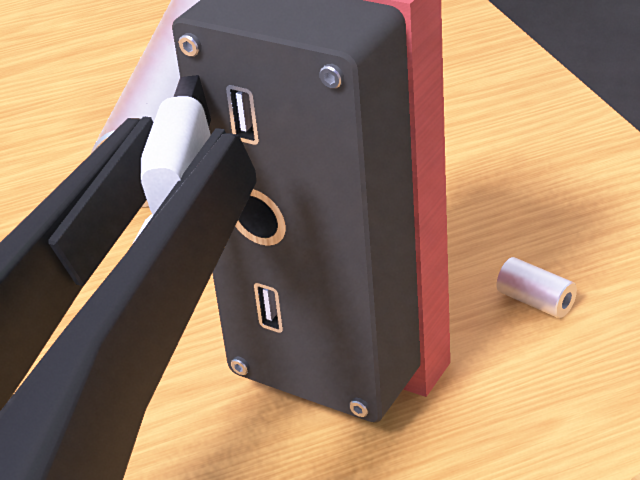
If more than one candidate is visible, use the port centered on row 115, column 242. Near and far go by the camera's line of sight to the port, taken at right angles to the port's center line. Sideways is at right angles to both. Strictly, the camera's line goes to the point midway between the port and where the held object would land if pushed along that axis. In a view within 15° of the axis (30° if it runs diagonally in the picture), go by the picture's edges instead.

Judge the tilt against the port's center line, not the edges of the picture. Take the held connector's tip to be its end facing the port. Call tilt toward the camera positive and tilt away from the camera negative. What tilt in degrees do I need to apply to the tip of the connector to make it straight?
+19°
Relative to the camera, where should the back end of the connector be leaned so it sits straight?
Away from the camera
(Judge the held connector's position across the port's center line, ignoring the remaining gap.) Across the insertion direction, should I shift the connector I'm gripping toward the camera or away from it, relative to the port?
I should shift it toward the camera.
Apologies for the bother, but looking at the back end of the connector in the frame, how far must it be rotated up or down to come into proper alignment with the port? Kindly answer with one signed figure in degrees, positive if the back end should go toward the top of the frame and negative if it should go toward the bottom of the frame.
+17°
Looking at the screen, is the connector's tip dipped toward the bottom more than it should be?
No
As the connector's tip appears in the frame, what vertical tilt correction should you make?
Tip tilted down
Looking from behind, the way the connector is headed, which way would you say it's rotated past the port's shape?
Counterclockwise.
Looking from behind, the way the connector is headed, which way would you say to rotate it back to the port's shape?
Clockwise.
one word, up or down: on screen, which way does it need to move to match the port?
down
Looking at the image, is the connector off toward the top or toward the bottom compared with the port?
It's off toward the top of the image.
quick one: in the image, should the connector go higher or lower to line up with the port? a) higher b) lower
b
